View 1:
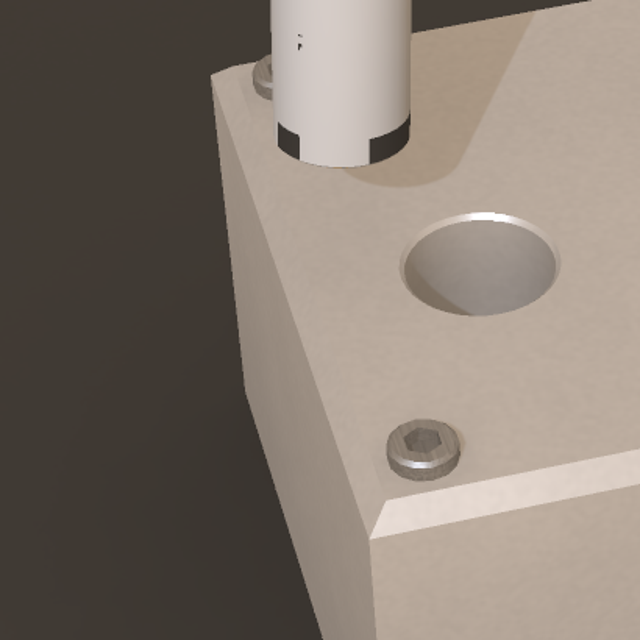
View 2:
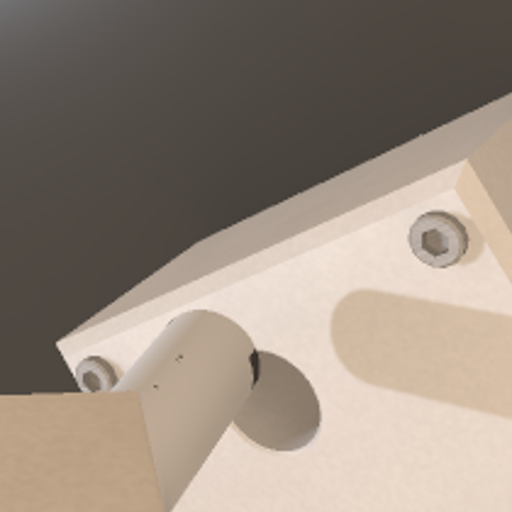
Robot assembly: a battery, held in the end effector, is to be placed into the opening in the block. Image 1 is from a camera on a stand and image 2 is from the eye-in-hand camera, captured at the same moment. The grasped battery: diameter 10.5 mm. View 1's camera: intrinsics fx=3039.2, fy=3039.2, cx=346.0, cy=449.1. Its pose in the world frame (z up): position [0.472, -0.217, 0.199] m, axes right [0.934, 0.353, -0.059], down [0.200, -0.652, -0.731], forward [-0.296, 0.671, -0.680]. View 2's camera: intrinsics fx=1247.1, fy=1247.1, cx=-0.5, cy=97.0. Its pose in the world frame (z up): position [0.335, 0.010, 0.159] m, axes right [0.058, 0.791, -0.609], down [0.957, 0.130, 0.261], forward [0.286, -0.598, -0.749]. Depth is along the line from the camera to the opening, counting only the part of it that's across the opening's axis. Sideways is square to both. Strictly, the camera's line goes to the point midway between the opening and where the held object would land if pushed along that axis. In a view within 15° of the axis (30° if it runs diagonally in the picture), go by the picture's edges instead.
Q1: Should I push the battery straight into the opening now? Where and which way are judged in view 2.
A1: Not yet. Tilt the battery's back end 6.6° toward the top of the picture and 5.1° to the far side, pivoting on its leading end. Move the battery 7.4 mm toward the bottom of the picture and 7.6 mm to the far side. Then push it straight in.
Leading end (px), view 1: (341, 137)
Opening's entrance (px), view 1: (479, 263)
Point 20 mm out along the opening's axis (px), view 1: (472, 54)
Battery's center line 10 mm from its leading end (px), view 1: (341, 20)
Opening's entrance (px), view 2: (267, 403)
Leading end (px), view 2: (211, 355)
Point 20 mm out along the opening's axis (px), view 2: (176, 494)
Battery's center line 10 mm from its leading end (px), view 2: (174, 403)
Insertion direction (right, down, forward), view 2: [0.61, -0.26, 0.75]
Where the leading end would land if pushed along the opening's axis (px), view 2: (259, 314)
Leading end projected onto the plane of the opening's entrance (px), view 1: (349, 247)
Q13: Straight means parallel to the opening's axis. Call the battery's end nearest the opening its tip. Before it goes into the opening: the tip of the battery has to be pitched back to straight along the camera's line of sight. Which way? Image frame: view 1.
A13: Away from the lens
